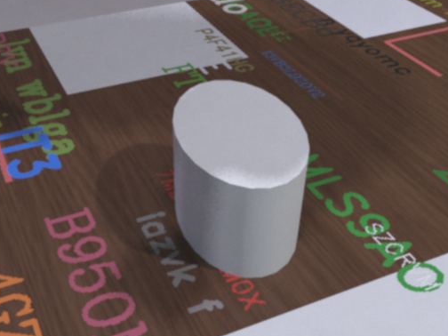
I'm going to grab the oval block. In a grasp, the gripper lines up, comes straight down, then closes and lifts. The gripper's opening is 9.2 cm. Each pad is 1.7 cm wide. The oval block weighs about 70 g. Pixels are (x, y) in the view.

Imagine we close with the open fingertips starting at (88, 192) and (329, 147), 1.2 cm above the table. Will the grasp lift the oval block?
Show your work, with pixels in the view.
Way in: clear.
The fingers overlap it by 2.4 cm from their tips.
Width at the pads: 4.0 cm
Once gripped, the pads press on it about 5° from head-on.
Weight: about 70 g
Center of mass: (236, 172), 1.2 cm horizontally from the middle of where it's gripped
The pads can hold that.
Answer: Yes
